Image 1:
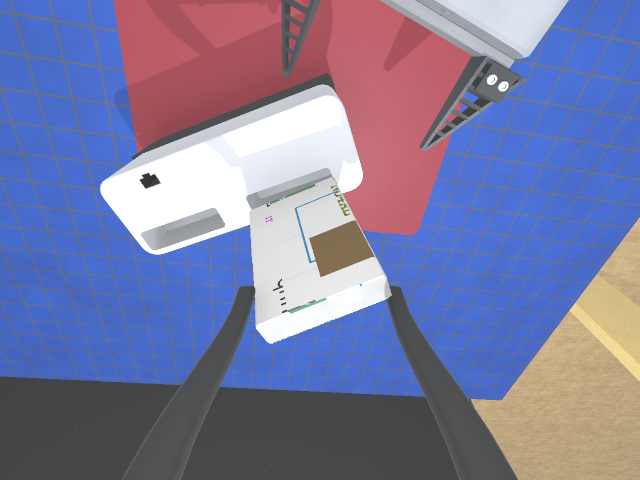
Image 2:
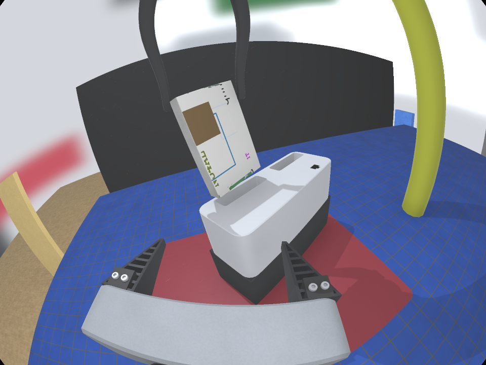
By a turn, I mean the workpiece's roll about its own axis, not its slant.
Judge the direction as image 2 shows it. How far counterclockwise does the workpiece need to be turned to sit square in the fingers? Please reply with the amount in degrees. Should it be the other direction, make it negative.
-19
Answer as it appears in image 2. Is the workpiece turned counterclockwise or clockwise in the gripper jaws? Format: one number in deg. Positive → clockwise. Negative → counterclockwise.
-19
